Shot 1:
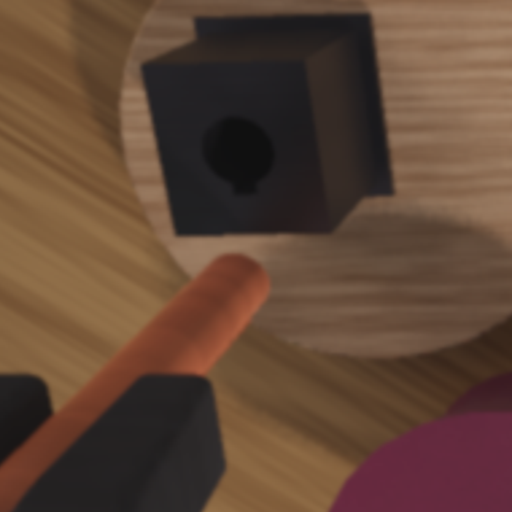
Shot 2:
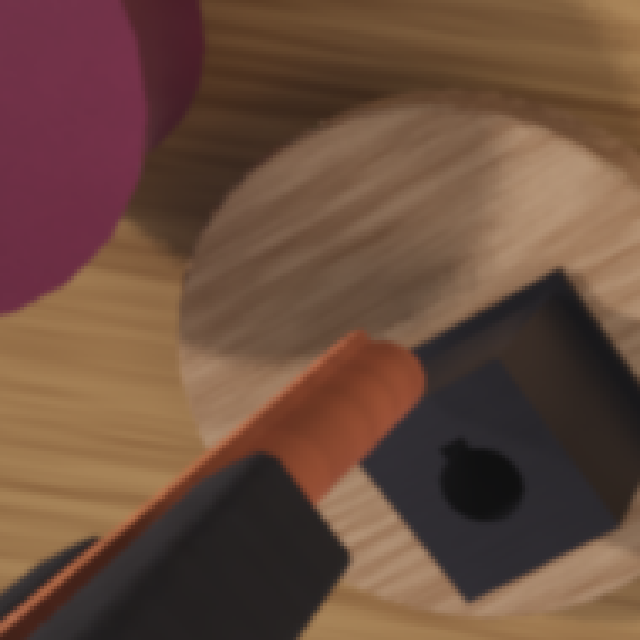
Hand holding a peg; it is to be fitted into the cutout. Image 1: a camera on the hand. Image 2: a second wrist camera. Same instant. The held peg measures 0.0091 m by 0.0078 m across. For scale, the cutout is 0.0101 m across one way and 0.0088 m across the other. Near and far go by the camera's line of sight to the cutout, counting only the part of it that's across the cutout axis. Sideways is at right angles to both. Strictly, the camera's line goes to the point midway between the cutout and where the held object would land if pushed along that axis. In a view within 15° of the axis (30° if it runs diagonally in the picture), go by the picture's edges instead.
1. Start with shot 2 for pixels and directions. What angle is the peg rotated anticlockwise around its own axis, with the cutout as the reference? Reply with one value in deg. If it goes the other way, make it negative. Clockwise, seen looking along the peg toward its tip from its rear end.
-2
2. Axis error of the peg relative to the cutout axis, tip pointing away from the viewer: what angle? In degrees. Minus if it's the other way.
-1
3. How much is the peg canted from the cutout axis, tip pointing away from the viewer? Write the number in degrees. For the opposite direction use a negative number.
-1
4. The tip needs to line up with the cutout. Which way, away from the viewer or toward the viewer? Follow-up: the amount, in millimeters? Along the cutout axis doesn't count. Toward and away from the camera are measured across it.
Away, 6.3 mm
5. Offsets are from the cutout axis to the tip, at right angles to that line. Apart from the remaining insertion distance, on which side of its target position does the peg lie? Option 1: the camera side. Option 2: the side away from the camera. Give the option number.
1
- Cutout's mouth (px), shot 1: [238, 151]
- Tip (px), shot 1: [237, 281]
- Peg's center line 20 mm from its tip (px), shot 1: [161, 363]
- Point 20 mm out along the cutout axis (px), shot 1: [155, 210]
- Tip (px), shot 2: [384, 376]
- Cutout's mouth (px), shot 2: [482, 485]
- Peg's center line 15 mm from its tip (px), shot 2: [308, 448]
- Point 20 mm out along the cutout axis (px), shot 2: [405, 594]
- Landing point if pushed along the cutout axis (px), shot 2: [400, 360]
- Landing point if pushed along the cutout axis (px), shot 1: [250, 268]
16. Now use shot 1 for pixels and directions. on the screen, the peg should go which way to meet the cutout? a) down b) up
b
